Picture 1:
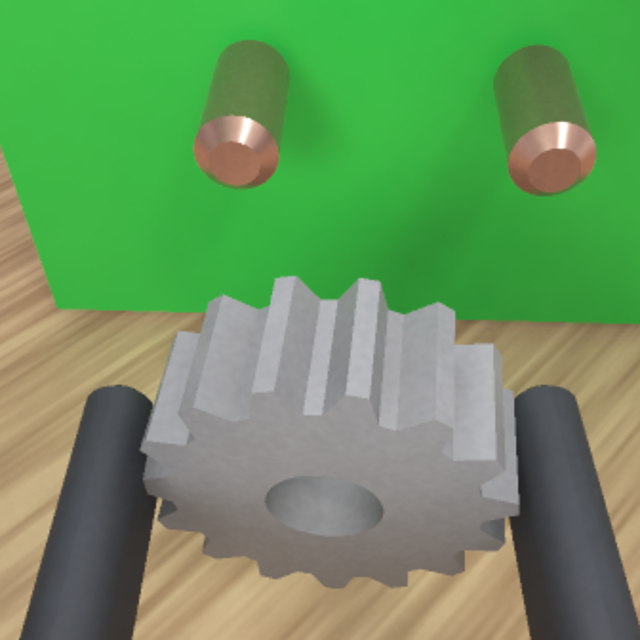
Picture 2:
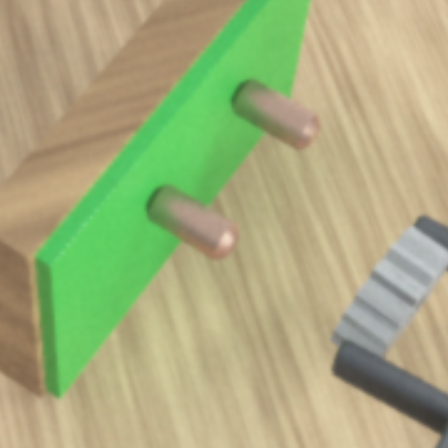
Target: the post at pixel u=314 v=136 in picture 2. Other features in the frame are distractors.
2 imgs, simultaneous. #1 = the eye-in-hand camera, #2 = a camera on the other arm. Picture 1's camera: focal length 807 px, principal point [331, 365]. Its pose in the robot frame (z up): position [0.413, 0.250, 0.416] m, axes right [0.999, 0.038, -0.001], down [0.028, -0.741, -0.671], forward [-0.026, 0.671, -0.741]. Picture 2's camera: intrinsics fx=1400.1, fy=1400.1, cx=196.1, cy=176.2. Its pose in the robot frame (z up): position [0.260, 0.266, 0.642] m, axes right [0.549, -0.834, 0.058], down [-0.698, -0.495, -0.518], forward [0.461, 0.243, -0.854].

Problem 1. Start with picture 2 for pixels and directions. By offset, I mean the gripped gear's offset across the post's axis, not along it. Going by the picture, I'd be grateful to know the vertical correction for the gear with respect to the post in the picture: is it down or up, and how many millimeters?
Up, 23 mm
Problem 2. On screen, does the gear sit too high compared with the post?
No
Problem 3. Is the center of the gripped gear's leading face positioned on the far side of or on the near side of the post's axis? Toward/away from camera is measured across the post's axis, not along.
near side
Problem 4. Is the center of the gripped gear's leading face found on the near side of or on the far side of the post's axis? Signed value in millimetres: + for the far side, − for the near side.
-7
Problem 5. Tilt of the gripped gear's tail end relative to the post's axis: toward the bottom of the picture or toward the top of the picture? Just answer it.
down
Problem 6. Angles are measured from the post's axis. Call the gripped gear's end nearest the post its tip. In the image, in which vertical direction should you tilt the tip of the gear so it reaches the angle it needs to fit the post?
Down
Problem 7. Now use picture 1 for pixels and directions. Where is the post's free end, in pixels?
[554, 170]
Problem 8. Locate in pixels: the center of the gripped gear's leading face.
[337, 399]
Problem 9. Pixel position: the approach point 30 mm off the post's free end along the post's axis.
[604, 367]
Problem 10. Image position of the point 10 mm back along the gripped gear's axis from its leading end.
[326, 491]
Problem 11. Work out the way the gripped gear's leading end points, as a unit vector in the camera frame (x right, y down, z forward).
[0.10, -0.77, 0.63]
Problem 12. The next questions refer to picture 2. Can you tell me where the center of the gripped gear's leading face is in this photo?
[371, 283]
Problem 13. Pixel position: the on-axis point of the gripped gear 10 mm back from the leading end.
[407, 309]
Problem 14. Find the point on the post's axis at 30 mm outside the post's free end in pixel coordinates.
[424, 199]
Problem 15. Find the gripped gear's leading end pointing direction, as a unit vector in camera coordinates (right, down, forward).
[-0.79, -0.56, 0.23]
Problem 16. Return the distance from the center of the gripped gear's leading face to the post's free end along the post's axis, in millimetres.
30 mm
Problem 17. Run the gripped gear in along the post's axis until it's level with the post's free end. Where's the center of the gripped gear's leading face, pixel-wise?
[260, 217]
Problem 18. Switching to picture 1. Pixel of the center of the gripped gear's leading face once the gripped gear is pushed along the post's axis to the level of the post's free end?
[345, 204]
